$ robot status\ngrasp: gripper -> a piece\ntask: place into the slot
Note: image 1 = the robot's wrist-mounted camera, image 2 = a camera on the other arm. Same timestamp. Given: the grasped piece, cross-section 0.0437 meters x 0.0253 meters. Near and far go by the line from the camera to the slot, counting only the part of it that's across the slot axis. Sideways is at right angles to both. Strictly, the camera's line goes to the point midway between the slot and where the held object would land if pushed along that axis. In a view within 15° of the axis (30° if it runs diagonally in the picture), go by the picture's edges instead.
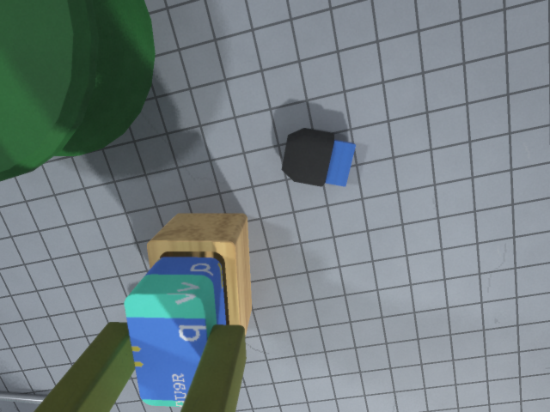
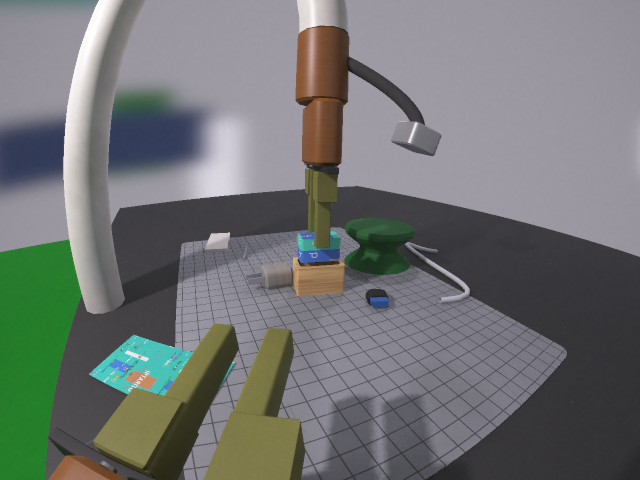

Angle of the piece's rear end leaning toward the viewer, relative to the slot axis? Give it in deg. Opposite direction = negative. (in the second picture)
0

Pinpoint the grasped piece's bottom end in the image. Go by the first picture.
x=193, y=307

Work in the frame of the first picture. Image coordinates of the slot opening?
x=195, y=302

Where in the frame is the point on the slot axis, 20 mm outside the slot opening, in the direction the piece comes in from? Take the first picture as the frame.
x=179, y=333

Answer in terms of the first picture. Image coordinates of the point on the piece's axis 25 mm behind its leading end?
x=171, y=351

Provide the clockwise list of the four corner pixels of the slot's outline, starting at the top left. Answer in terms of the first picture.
x=157, y=251, x=224, y=251, x=231, y=349, x=170, y=347

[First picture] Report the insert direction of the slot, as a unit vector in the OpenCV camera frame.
[0.07, -0.30, 0.95]

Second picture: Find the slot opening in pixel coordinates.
x=318, y=261

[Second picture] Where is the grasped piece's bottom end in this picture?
x=318, y=257

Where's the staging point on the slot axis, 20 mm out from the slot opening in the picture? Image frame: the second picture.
x=318, y=244

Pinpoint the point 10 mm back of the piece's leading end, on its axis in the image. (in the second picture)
x=318, y=249

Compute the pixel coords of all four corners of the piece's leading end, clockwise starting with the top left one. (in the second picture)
x=297, y=255, x=334, y=252, x=340, y=260, x=300, y=263

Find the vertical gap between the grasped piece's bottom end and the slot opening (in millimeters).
4.0 mm

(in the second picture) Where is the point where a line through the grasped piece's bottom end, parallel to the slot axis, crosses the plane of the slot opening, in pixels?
x=318, y=261

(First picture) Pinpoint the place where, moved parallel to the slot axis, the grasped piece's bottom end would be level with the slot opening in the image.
x=195, y=302
